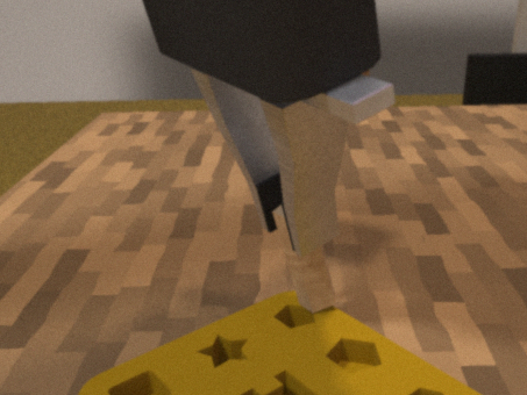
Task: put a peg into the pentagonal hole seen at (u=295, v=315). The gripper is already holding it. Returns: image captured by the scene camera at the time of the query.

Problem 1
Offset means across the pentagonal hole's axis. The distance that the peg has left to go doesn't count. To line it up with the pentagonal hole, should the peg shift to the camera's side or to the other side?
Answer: the camera's side
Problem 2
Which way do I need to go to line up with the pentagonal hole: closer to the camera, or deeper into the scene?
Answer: Closer to the camera.
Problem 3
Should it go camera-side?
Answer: Yes.
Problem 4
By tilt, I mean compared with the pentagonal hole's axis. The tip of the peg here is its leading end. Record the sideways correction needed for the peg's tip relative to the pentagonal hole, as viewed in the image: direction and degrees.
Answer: Left, 13°
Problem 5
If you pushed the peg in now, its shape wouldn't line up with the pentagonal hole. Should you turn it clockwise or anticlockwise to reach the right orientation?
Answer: Turn it anticlockwise.
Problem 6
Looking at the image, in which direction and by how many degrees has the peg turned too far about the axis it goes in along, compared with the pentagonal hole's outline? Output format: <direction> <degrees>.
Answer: clockwise 6
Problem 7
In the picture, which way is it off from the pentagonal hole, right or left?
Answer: right
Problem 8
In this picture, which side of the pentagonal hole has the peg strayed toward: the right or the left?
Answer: It has strayed toward the right.
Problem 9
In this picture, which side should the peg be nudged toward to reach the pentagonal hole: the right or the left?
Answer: It should be nudged toward the left.
